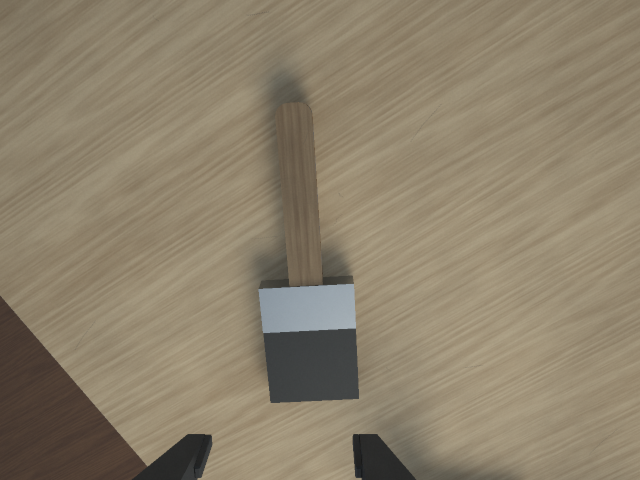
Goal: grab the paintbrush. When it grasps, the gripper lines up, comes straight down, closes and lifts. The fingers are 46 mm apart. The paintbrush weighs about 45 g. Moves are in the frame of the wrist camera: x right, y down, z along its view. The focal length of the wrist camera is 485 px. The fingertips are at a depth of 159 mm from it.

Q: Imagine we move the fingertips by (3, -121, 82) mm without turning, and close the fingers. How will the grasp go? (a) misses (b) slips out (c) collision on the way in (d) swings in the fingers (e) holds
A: e
